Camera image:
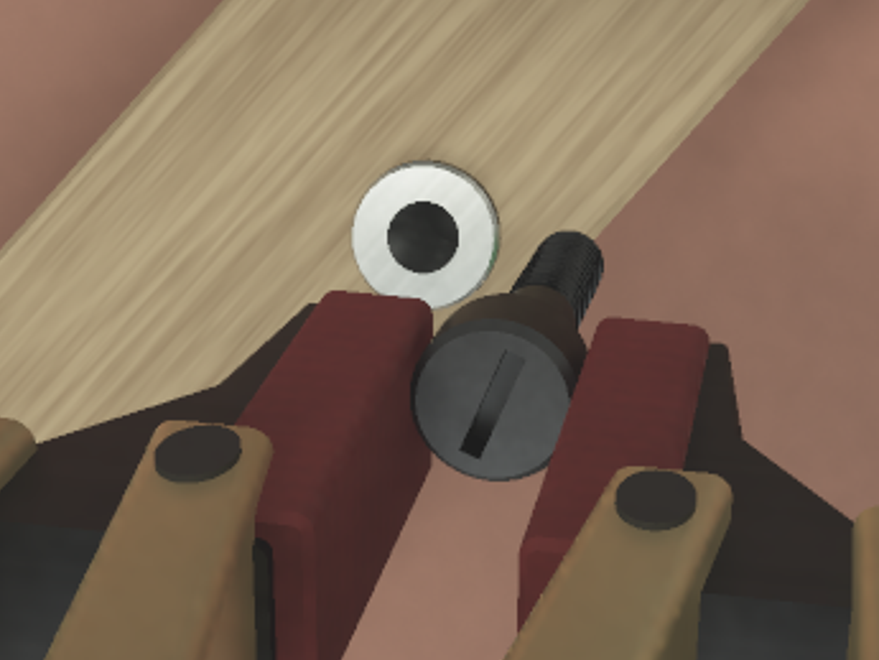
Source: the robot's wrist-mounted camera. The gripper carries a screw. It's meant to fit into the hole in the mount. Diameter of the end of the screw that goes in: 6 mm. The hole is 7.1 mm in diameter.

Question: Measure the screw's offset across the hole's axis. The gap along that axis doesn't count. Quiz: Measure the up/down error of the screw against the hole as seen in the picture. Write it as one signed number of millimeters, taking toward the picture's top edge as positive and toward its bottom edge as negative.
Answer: +3 mm
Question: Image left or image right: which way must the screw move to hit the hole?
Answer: Image left
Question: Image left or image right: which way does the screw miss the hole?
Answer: Image right
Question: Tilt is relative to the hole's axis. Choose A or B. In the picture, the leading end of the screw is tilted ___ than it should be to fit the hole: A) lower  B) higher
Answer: B
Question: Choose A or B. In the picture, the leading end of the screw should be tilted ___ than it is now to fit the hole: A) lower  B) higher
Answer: A
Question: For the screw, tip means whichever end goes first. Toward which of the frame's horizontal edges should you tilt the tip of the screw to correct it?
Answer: Toward the bottom edge
